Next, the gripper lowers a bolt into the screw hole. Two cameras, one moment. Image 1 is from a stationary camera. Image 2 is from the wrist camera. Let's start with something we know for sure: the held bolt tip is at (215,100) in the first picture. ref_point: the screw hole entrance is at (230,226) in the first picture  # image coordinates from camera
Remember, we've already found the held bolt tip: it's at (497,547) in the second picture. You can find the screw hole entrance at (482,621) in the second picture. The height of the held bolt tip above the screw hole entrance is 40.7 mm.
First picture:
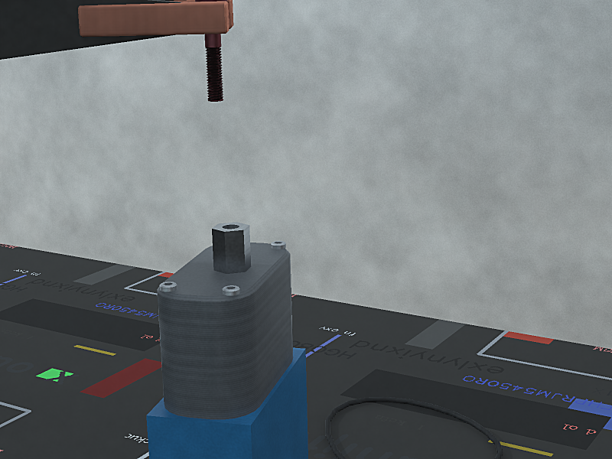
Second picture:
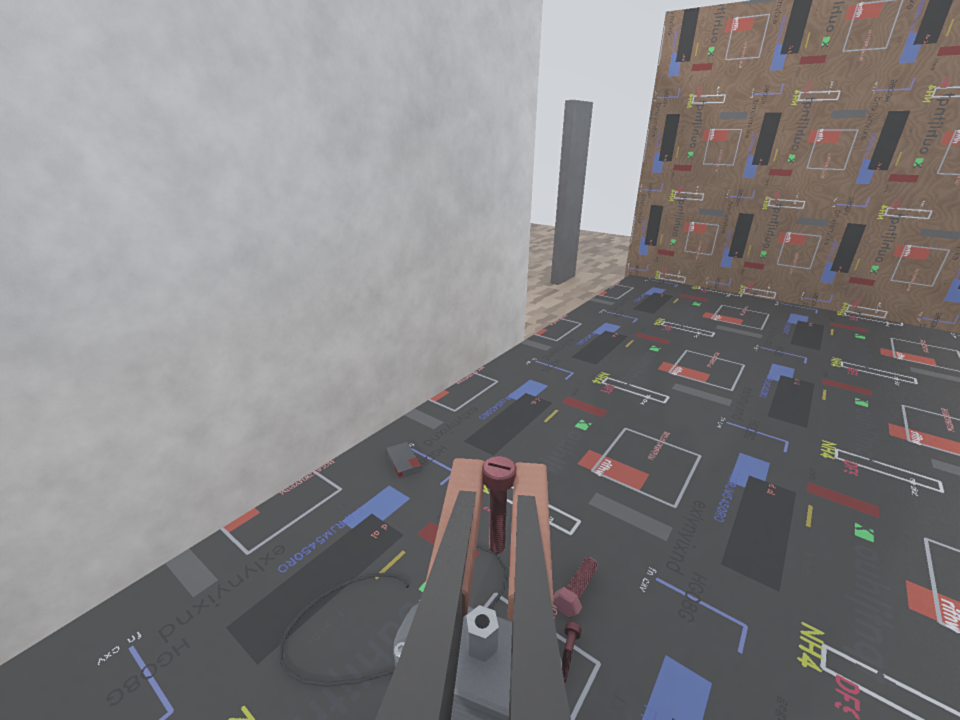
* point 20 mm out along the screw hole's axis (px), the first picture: (228,164)
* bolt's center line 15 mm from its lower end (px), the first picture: (213,50)
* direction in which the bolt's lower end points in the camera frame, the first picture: [0.02, 0.97, 0.25]
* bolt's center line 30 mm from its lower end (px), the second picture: (499,471)
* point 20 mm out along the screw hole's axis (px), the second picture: (482,583)
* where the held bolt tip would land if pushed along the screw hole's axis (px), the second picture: (494,629)
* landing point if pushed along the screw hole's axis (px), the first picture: (221,230)
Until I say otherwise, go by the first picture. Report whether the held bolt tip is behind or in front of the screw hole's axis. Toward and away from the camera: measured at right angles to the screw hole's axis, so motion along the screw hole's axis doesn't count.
in front
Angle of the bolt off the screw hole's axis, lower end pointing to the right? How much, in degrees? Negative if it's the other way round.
0
